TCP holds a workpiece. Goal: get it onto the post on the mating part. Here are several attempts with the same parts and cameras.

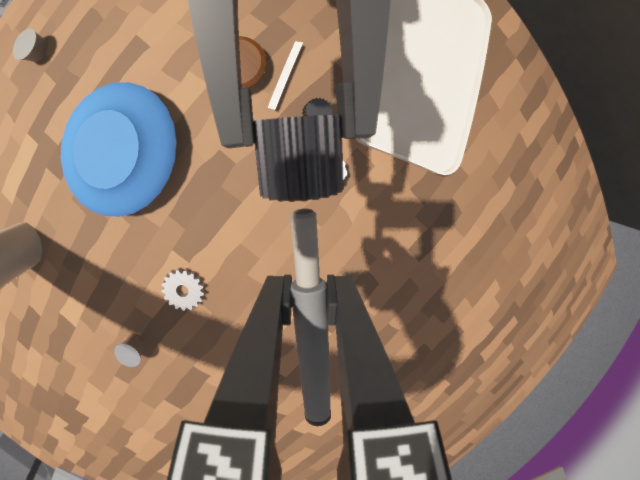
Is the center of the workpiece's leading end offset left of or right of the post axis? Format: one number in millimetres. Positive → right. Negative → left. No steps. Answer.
0.0
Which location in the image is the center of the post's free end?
[303, 211]
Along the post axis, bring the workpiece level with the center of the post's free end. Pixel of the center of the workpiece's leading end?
[303, 211]
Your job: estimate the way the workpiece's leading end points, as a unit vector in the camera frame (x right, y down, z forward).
[0.06, 0.92, 0.38]

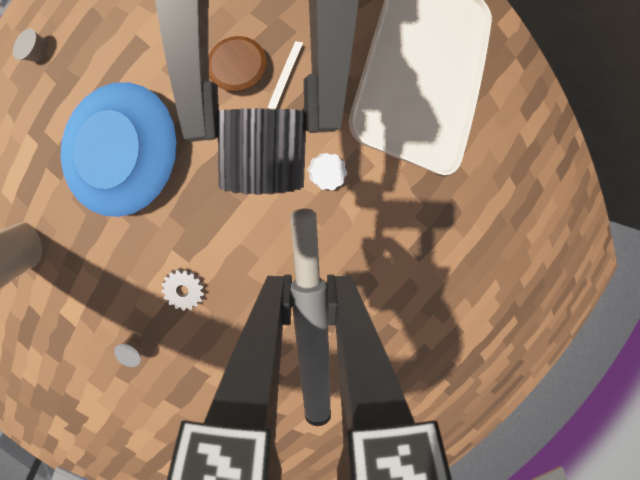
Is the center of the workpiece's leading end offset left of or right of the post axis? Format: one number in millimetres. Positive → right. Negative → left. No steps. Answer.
-10.8
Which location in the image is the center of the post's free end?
[303, 211]
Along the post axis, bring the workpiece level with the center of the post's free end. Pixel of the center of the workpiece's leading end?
[264, 215]
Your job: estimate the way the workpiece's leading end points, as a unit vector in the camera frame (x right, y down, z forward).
[-0.04, 0.93, 0.36]

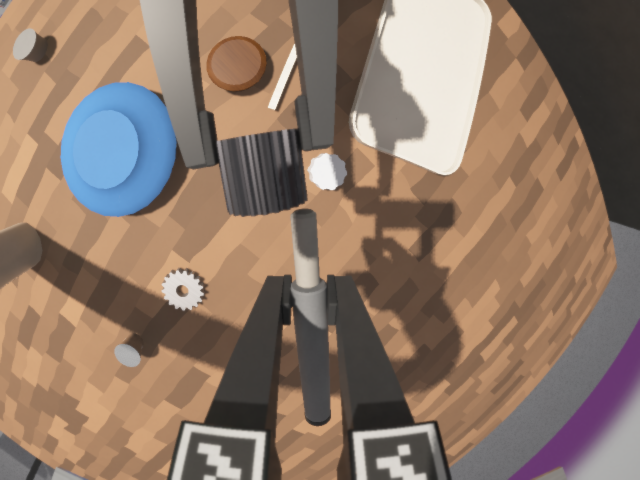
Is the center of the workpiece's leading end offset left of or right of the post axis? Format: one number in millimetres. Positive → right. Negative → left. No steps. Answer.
-9.8
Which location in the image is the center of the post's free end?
[303, 211]
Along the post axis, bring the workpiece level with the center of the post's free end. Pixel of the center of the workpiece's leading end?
[268, 212]
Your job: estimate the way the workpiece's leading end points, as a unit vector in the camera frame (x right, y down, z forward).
[0.12, 0.93, 0.35]

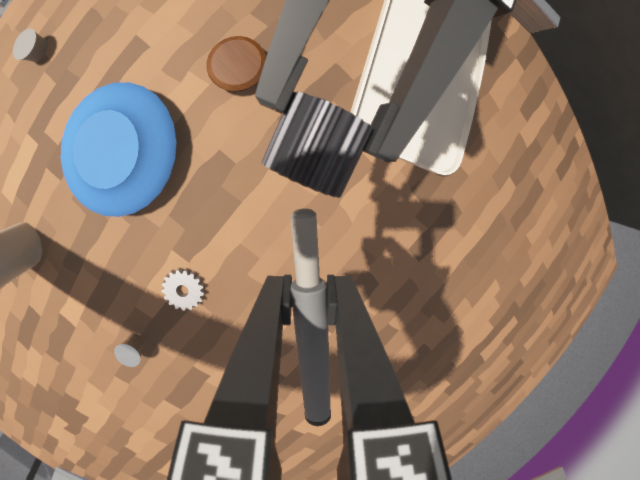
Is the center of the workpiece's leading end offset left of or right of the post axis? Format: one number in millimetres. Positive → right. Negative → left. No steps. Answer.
0.2
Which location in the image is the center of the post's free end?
[303, 211]
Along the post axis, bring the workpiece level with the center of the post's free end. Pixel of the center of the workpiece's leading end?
[303, 213]
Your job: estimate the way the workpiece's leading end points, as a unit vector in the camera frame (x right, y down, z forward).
[-0.41, 0.86, 0.29]
